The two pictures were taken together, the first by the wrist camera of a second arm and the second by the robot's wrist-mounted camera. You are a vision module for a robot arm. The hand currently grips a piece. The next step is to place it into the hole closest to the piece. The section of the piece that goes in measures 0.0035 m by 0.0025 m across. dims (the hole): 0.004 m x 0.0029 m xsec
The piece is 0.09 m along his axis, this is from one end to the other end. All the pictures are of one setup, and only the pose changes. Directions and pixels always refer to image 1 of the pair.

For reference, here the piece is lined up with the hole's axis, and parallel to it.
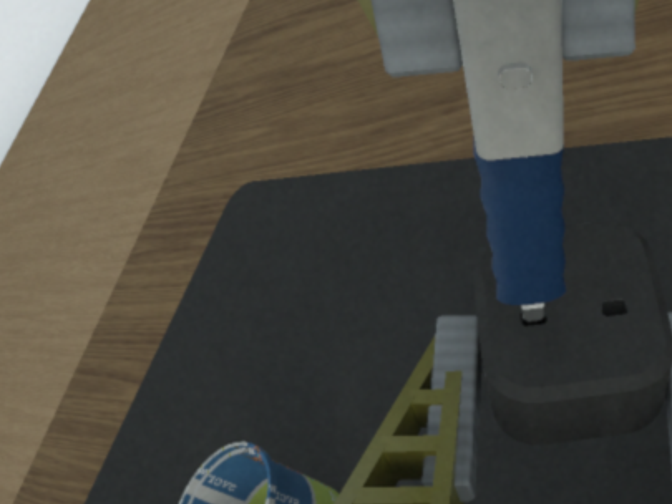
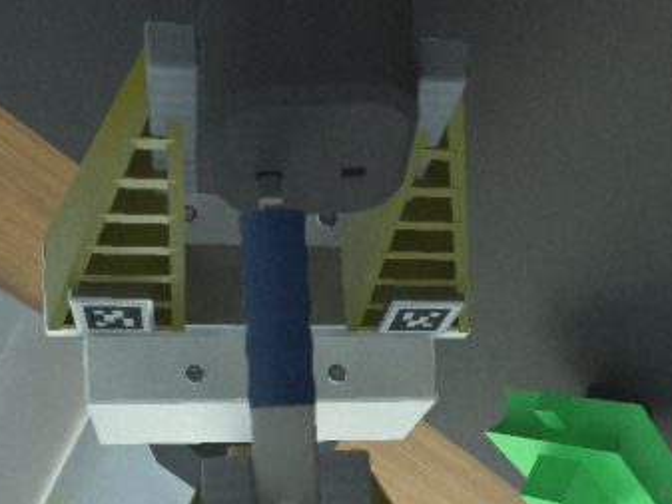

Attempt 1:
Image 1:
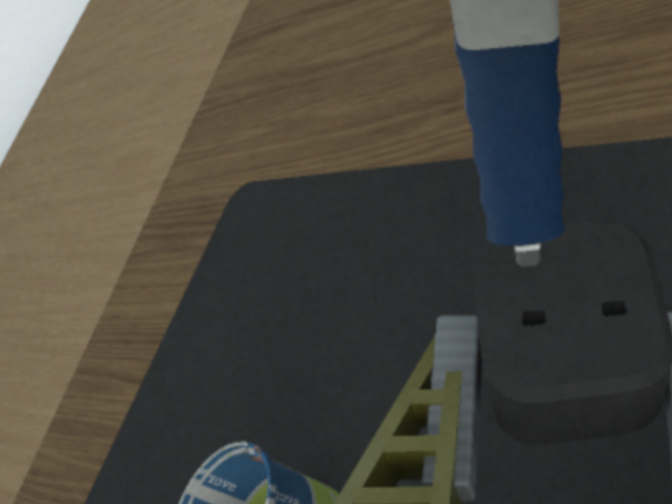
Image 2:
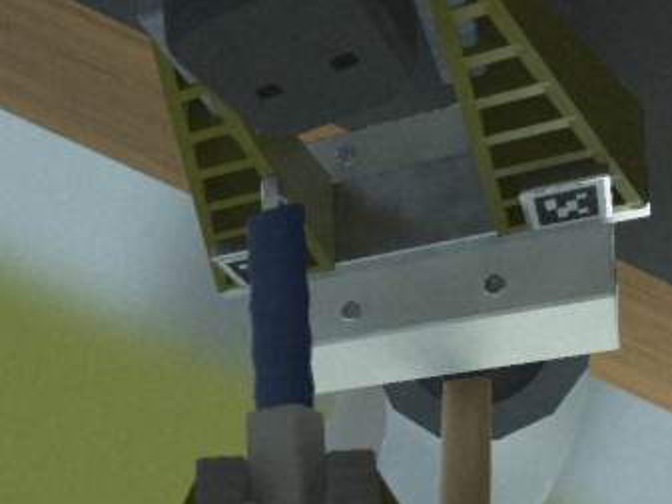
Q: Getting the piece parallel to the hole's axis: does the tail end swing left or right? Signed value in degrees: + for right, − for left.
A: 0
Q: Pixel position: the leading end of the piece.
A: (528, 261)

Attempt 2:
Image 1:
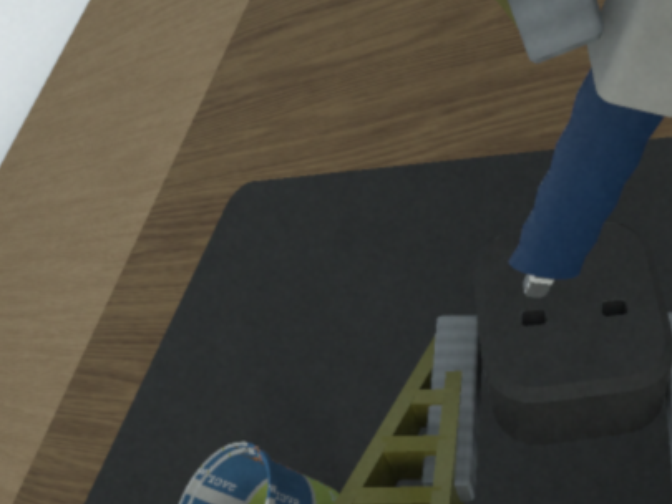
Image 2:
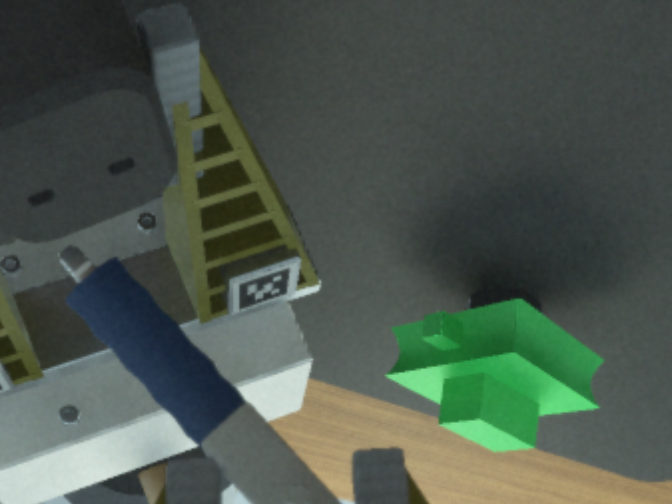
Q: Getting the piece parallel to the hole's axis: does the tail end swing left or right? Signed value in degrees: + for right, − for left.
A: -20
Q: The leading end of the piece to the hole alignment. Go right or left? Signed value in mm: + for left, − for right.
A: 0
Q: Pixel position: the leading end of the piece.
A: (532, 292)
